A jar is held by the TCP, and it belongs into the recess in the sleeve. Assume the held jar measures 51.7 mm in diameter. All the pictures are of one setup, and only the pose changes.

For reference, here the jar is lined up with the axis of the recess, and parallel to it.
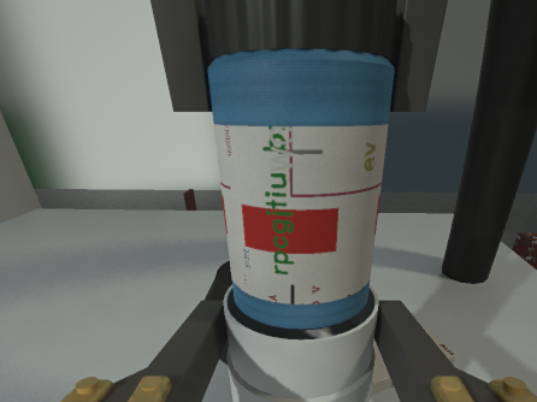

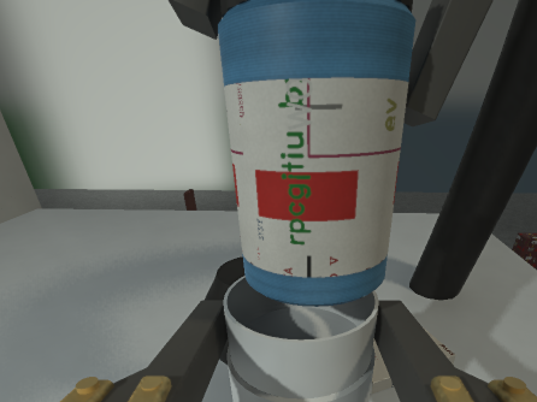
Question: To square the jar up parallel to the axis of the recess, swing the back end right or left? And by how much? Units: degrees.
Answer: right, 1 degree
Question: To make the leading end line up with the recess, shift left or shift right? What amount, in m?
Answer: left, 0.0051 m
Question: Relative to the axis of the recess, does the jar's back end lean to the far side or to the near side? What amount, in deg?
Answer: 0 degrees
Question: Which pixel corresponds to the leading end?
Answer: (314,273)

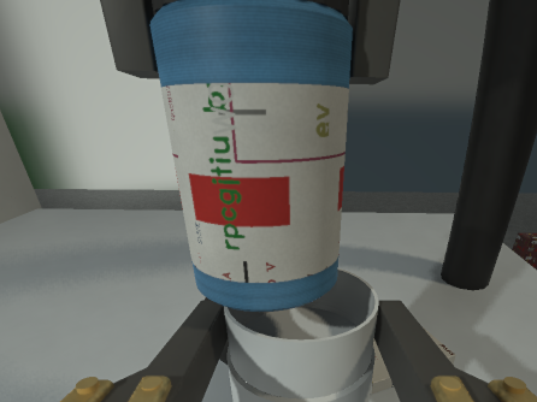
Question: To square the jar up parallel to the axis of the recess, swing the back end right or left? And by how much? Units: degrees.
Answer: 0 degrees
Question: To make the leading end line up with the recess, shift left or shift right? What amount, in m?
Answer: right, 0.0124 m
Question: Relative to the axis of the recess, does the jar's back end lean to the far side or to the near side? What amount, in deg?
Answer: 0 degrees
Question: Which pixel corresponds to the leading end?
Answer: (268,277)
